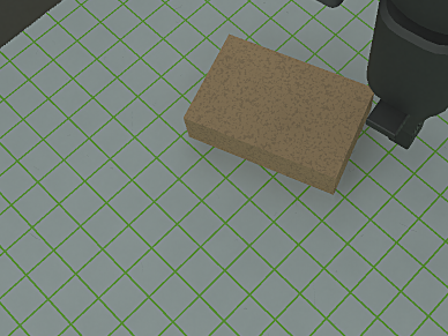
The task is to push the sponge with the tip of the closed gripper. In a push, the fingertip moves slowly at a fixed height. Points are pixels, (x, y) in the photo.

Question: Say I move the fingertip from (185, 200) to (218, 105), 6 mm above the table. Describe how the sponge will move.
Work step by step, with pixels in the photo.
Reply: In the photo, it goes mostly up.
The center of mass is at (280, 113). Projected to the push's height, it's at (280, 118).
The push's line passes left of the center of mass.
Pushing up, left of the center of mass, turns it clockwise.
Answer: It slides, and turns clockwise by about 30° (seen from above).
